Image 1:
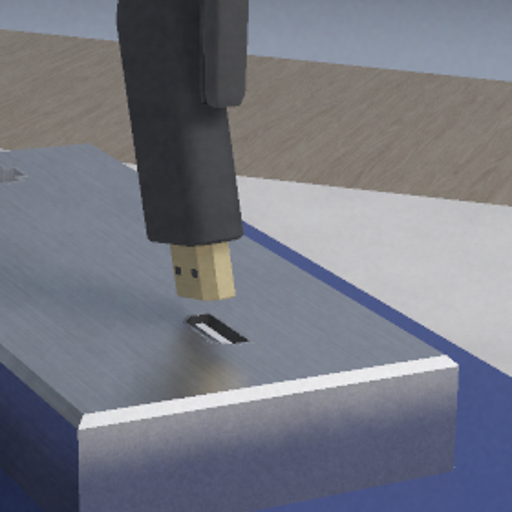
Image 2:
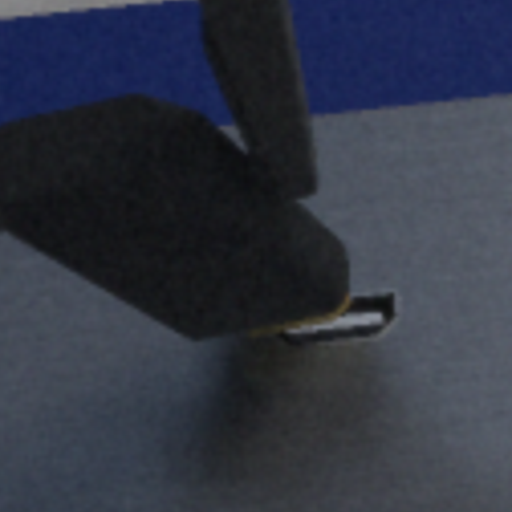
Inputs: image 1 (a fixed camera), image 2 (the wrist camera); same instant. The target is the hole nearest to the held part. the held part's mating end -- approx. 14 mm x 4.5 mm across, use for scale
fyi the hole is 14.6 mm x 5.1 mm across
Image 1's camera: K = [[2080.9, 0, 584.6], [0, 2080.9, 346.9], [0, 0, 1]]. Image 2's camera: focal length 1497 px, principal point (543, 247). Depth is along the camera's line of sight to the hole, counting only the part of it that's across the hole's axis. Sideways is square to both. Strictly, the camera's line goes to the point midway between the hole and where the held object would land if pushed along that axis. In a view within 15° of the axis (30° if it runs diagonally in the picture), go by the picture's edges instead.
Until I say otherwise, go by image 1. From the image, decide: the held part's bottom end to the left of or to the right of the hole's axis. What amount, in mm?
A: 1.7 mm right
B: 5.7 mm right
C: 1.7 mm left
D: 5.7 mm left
C
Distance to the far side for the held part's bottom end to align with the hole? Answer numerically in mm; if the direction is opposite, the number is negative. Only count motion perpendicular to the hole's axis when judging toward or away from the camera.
-3.6
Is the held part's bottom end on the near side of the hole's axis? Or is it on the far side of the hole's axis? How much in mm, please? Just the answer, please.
far side, 3.6 mm
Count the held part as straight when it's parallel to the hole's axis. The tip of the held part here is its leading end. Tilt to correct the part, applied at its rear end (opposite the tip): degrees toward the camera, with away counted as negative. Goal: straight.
10°
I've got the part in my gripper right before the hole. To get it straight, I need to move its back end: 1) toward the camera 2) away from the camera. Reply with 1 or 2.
1
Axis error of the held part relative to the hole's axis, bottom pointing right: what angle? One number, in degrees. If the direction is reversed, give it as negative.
8
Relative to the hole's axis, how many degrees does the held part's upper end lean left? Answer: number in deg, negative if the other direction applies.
8
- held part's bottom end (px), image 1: (203, 296)
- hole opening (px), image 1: (214, 329)
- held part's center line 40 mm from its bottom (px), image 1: (167, 38)
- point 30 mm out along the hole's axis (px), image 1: (215, 140)
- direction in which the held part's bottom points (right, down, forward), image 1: [0.10, 0.98, 0.18]
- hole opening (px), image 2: (333, 320)
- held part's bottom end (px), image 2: (293, 311)
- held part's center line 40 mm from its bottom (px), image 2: (125, 187)
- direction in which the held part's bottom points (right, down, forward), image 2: [0.22, 0.32, 0.92]
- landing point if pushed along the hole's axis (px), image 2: (299, 324)
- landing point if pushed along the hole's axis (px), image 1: (203, 321)
